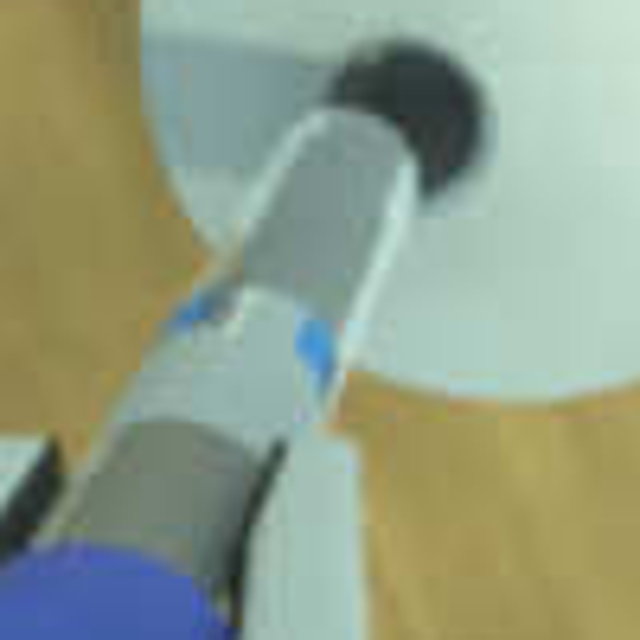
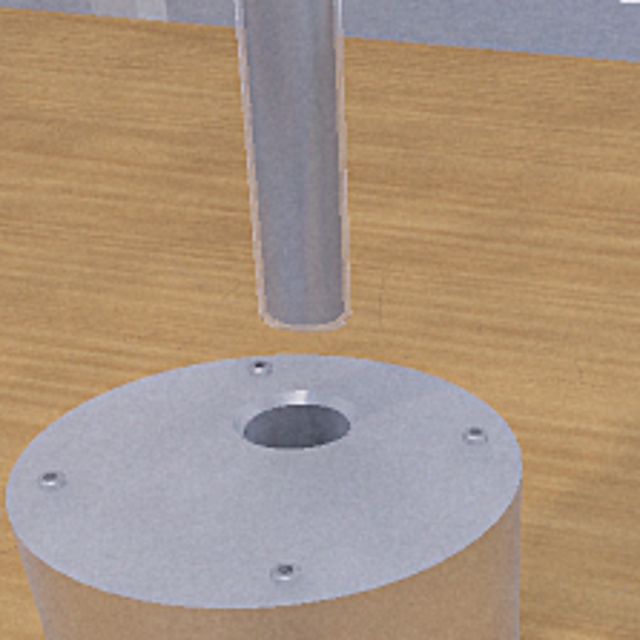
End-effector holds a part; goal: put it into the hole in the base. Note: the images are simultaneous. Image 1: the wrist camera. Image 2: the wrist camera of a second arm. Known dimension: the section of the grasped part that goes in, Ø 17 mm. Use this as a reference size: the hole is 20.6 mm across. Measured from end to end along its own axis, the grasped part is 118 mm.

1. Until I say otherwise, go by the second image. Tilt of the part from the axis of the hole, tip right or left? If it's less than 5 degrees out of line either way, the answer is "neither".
neither
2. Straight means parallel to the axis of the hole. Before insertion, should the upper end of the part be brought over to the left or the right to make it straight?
left
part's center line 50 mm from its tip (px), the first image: (266,336)
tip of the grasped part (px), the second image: (305,318)
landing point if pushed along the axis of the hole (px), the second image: (315,409)
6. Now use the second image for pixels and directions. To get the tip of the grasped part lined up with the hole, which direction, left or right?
left
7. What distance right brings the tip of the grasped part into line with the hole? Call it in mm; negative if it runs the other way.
-3.8
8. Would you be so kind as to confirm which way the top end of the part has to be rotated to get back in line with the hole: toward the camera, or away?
Toward
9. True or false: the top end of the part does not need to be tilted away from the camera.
True
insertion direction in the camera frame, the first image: [-0.07, -0.37, 0.93]
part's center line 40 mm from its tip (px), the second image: (292,81)
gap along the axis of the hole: 18.7 mm
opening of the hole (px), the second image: (296,418)
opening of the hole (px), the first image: (399,130)
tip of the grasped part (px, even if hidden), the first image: (346,175)
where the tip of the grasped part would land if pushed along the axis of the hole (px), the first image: (359,130)
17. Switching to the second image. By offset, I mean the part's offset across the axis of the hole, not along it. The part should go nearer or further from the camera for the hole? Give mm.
Nearer, 3.3 mm.
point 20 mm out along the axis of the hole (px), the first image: (389,179)
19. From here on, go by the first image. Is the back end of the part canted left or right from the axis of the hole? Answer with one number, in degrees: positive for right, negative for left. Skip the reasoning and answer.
-4
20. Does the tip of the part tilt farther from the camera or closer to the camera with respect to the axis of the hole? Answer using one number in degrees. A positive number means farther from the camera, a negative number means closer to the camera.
-1
